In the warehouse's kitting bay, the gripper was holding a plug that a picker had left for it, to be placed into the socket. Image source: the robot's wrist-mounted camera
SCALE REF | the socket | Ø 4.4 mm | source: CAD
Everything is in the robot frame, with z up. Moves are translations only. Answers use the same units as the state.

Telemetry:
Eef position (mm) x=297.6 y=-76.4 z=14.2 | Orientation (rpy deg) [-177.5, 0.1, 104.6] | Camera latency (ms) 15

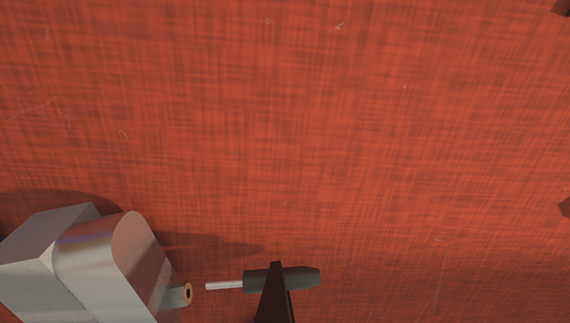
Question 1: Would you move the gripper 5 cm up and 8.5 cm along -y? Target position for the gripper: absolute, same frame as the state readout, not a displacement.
x=297.6 y=-161.4 z=64.2
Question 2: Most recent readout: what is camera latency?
15 ms
